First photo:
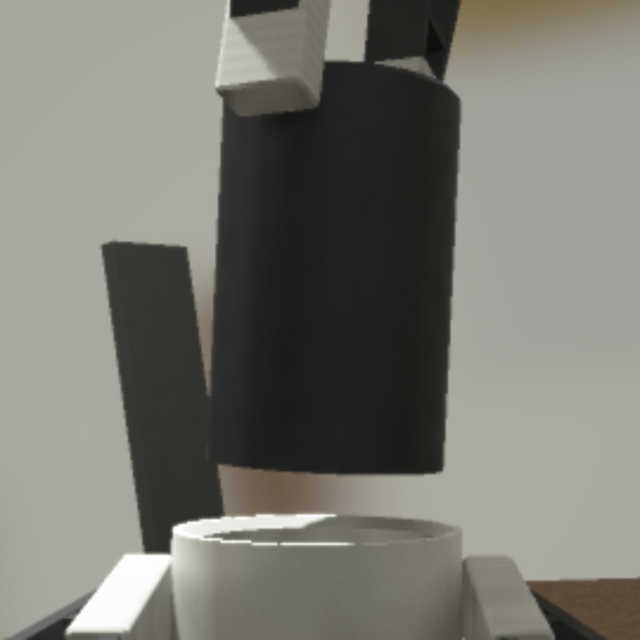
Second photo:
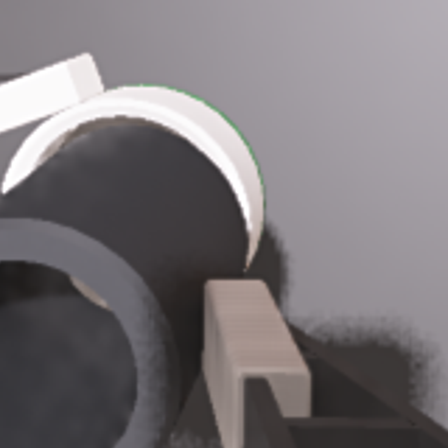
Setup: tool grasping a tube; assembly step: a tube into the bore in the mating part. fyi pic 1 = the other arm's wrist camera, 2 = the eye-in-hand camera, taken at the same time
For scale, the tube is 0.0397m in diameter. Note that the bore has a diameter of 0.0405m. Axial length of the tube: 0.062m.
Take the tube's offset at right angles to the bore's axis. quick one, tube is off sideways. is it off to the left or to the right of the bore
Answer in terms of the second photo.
to the right
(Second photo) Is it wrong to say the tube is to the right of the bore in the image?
No
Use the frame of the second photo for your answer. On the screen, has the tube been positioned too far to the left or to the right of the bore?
It has been positioned too far to the right.
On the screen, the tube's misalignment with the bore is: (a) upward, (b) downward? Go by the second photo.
(a) upward
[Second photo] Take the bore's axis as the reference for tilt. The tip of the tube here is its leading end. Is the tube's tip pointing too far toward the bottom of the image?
No
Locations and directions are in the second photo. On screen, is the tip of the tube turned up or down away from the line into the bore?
up
